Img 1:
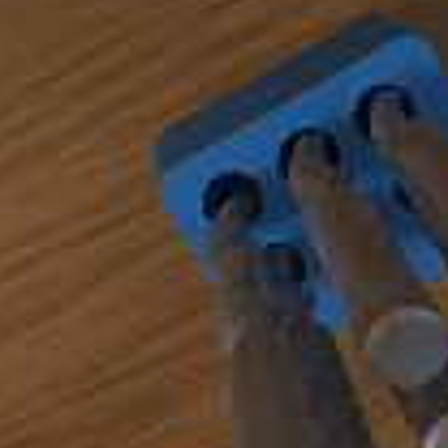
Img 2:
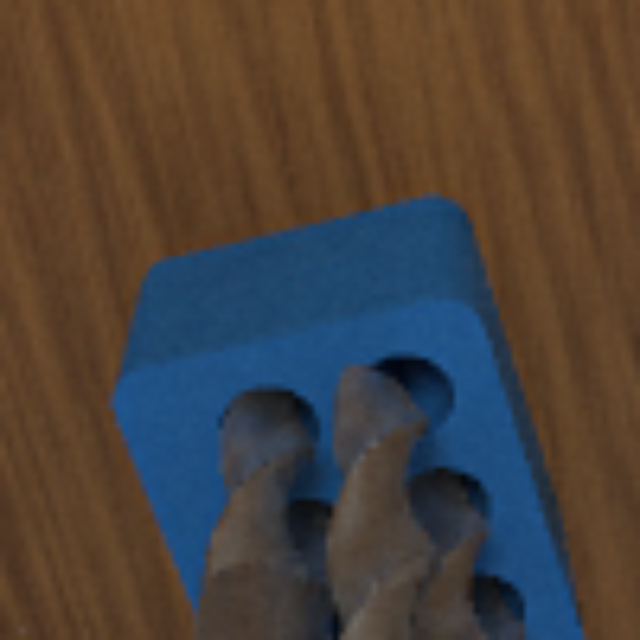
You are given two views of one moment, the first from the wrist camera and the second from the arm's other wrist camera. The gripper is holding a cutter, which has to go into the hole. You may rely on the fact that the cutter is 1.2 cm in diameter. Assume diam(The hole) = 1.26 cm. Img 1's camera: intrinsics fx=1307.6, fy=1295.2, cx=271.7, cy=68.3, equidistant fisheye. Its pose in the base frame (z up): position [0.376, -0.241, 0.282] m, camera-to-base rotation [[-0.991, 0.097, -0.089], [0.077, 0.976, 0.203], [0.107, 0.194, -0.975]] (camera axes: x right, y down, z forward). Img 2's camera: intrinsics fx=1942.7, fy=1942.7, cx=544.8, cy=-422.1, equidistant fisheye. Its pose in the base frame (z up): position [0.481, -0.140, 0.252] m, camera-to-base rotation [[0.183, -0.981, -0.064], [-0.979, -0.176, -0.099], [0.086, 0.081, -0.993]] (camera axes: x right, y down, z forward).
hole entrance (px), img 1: (232, 201)
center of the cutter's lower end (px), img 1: (230, 219)
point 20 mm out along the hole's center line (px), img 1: (241, 233)
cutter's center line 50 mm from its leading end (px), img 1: (250, 314)
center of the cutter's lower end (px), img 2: (380, 395)
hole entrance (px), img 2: (404, 397)
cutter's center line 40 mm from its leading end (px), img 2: (383, 567)
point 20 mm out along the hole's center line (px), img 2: (407, 478)
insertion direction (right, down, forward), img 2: [-0.09, -0.08, 0.99]
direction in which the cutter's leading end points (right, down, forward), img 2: [-0.08, -0.07, 0.99]
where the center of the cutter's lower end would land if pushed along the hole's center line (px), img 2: (380, 387)
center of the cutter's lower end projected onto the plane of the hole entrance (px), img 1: (229, 216)
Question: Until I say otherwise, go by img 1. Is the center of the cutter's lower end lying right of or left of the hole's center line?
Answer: left
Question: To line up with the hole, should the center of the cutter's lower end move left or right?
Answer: right
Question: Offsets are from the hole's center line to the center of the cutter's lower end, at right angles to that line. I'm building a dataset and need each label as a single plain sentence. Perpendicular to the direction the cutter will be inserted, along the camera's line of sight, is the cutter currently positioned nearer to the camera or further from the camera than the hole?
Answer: It is positioned further from the camera.
